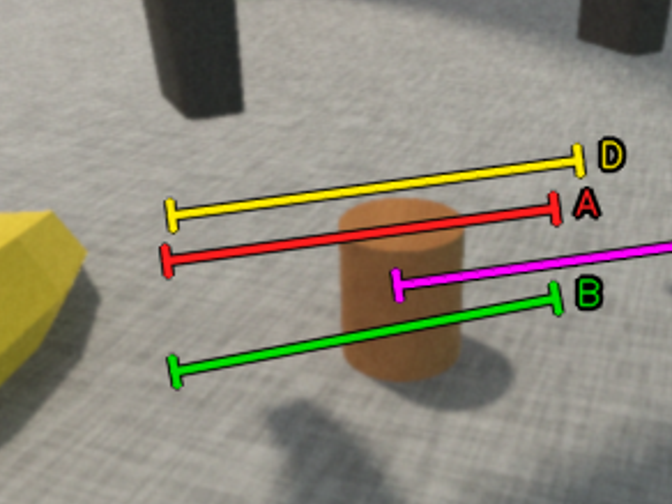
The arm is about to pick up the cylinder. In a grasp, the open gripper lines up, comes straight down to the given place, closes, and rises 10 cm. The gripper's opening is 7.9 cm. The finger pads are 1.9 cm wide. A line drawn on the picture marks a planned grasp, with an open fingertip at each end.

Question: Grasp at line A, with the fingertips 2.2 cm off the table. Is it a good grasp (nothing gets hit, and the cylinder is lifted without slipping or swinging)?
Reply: Yes.
